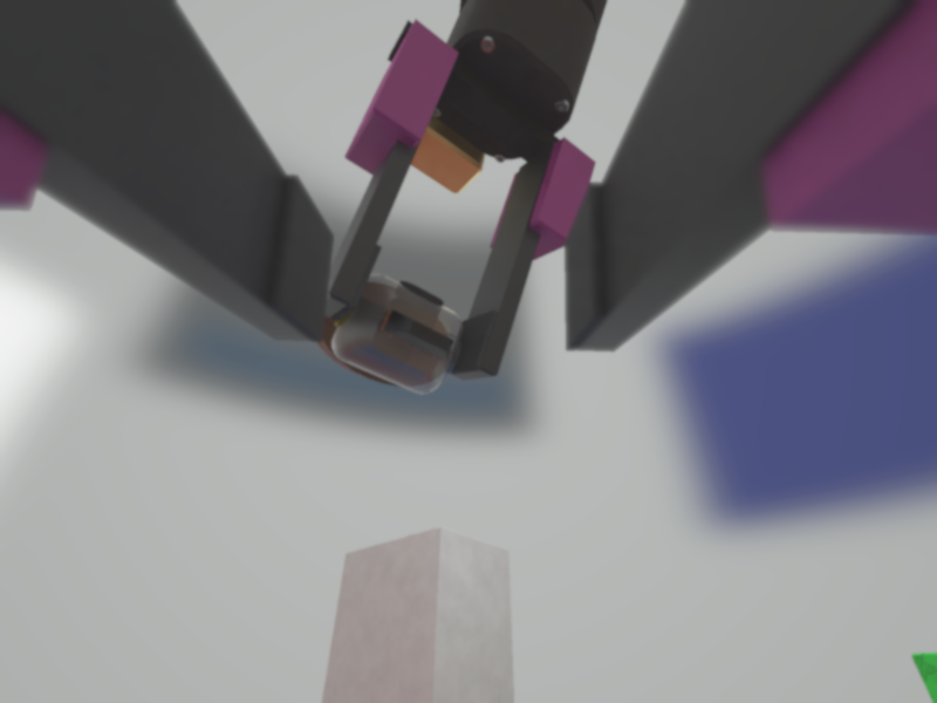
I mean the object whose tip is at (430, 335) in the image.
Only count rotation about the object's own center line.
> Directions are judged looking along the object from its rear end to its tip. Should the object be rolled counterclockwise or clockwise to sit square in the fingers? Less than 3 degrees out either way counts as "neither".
neither
